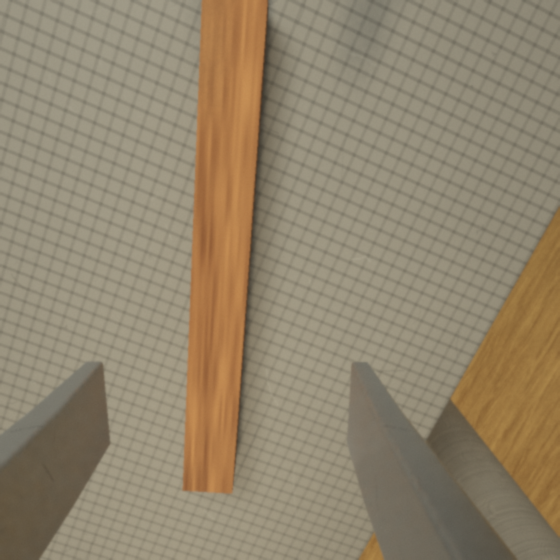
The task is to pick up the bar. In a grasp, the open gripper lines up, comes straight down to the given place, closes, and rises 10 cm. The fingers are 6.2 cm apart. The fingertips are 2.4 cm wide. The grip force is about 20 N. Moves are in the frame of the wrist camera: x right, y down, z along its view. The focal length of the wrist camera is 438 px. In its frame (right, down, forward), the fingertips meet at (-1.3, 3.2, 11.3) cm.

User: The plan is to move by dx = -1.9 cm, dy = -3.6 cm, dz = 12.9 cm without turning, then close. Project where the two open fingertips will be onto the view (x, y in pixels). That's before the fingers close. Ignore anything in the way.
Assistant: (164, 272) and (277, 272)

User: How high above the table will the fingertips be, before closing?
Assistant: 1.9 cm

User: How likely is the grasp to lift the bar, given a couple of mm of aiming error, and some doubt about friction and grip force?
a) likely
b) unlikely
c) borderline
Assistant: a
